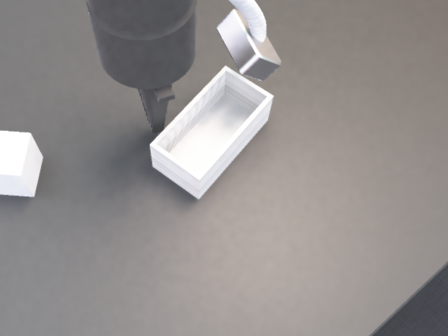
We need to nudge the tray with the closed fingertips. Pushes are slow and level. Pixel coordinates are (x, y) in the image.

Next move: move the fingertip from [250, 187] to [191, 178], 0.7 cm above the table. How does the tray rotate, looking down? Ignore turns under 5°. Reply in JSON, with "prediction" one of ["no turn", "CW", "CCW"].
{"prediction": "CW"}
